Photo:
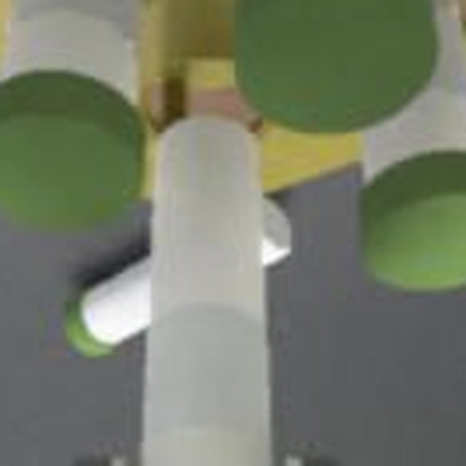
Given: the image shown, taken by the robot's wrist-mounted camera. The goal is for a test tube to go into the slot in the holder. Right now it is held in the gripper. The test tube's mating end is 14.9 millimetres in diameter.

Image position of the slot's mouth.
[206, 113]

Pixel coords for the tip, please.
[207, 148]

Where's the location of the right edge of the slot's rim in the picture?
[269, 113]

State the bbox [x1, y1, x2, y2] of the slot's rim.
[143, 65, 268, 155]

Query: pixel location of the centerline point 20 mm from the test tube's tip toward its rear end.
[207, 259]

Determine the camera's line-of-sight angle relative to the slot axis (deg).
44.8

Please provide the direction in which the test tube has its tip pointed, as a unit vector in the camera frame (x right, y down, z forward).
[0.00, -0.84, 0.55]

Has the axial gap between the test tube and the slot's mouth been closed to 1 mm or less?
No

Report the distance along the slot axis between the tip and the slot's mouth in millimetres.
6.7 mm

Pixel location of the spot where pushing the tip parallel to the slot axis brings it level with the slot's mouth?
[207, 114]

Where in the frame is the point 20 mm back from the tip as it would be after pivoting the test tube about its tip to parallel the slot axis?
[207, 259]

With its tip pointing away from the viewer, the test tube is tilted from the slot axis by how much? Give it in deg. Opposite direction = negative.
0.0
